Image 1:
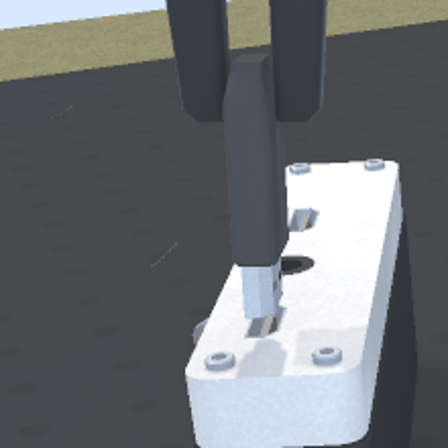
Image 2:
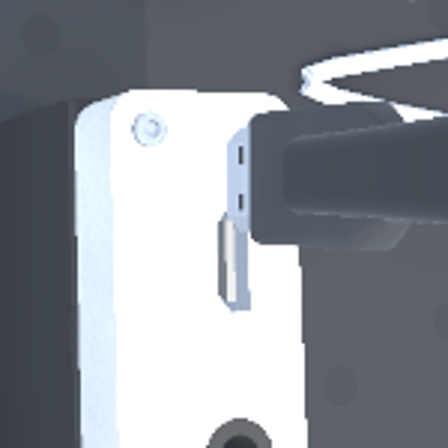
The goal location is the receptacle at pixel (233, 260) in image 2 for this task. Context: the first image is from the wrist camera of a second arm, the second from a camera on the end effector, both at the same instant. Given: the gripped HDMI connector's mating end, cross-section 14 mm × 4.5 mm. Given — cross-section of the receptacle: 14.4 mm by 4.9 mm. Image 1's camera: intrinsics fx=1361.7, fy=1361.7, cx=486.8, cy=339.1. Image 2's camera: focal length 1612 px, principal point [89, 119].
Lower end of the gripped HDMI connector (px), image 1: [265, 305]
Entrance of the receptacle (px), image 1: [266, 320]
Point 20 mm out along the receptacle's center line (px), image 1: [252, 211]
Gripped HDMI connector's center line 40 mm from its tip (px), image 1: [250, 60]
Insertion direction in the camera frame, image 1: [0.05, 0.91, 0.41]
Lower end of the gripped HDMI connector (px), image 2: [241, 179]
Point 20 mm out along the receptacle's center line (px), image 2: [308, 253]
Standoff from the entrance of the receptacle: 7.1 mm
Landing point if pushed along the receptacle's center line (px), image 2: [217, 183]
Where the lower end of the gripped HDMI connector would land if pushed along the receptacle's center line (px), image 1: [270, 344]

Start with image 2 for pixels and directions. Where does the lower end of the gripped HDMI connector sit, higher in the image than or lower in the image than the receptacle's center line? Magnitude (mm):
Higher, 10.7 mm

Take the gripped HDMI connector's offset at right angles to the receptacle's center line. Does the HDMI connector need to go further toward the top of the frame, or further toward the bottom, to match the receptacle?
Further toward the bottom

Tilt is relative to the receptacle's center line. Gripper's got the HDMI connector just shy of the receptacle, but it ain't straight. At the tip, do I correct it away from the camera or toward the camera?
Toward

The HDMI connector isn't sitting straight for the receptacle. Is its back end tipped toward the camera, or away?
Toward

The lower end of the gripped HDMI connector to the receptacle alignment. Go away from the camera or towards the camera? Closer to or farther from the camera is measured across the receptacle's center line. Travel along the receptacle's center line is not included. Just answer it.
Away

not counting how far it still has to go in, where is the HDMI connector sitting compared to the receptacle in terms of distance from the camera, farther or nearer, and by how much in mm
nearer, 0.8 mm

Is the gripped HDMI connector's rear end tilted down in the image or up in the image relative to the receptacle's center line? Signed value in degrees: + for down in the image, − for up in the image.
4

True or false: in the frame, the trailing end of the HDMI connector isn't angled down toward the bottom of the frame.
False

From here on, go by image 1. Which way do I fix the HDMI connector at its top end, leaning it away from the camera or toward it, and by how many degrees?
Toward the camera, 4°

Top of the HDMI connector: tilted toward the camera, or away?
Away

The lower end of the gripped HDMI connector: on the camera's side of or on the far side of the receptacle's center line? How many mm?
Camera's side, 10.8 mm
